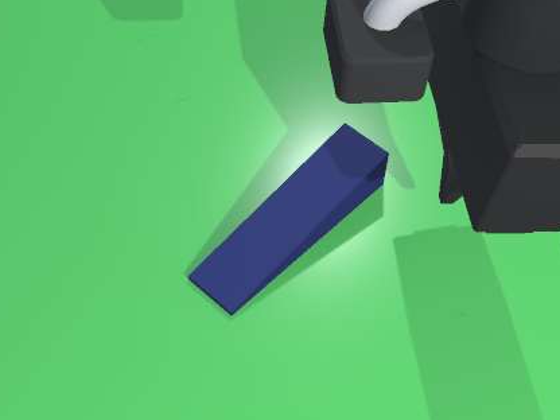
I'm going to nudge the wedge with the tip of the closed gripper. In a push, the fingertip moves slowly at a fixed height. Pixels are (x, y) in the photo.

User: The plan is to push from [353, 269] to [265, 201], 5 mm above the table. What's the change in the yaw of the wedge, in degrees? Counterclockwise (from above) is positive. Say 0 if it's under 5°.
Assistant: -43
